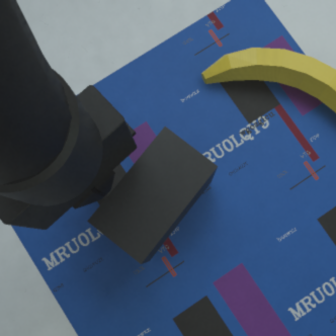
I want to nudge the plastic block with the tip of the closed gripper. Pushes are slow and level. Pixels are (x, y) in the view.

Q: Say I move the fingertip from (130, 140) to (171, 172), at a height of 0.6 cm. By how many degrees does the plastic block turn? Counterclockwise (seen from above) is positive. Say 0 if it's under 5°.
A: -27
